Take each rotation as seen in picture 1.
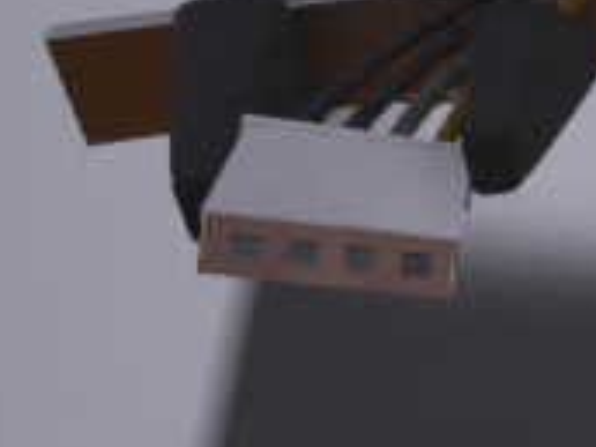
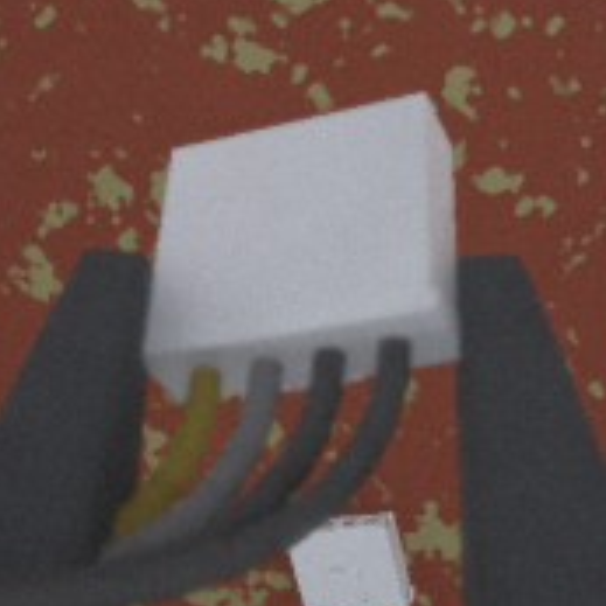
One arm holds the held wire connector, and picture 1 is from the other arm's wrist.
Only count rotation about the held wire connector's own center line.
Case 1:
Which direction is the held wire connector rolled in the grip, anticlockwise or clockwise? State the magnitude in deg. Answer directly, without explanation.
20° clockwise
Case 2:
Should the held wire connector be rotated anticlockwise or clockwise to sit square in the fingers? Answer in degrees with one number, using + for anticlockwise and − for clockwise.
20
